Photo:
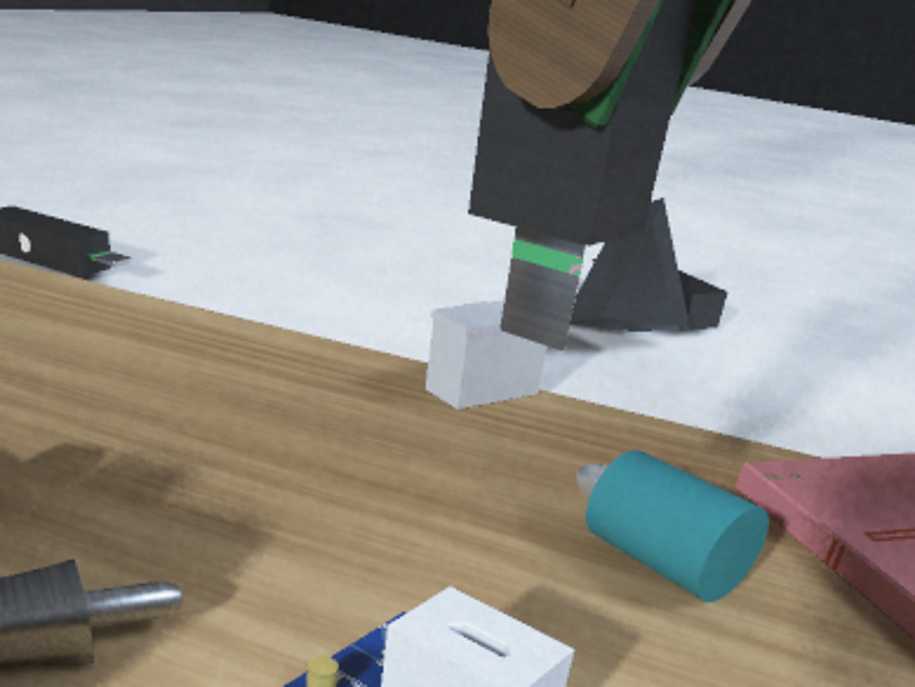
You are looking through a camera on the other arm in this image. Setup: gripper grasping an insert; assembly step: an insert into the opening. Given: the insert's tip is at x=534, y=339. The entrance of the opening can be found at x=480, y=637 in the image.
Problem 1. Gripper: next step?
It's lined up and straight, so push it straight in.
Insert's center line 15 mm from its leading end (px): x=560, y=195
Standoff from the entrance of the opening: 42 mm
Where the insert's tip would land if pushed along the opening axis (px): x=480, y=637
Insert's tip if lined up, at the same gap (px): x=534, y=339
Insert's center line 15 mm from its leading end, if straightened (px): x=560, y=195
